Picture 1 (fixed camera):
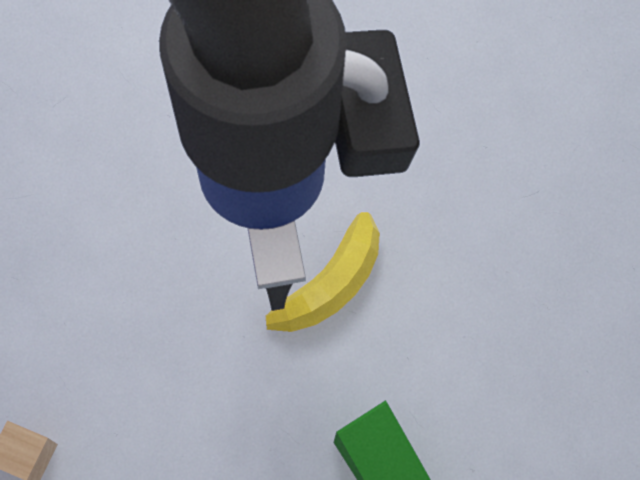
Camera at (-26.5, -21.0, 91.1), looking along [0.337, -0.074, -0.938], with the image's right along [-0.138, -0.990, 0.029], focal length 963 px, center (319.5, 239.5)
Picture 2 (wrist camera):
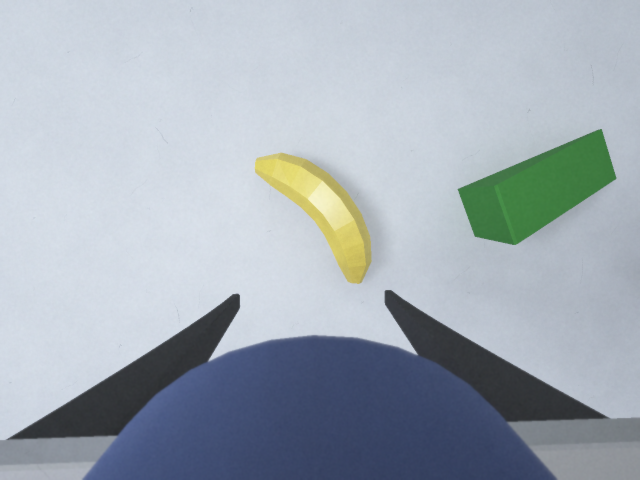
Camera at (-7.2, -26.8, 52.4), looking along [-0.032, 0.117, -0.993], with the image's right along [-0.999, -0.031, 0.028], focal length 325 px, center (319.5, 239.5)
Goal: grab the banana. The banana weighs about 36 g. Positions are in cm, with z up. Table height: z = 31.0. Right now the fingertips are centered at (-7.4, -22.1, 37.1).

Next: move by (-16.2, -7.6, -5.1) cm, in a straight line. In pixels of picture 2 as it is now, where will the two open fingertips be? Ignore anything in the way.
(519, 163) and (628, 161)

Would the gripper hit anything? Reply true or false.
true

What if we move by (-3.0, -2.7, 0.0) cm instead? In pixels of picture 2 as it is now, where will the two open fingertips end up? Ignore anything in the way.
(303, 246) and (449, 243)

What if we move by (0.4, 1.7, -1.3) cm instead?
(236, 325) and (369, 321)

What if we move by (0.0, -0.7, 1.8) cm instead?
(231, 296) and (394, 292)

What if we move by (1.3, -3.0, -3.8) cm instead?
(232, 230) and (351, 228)
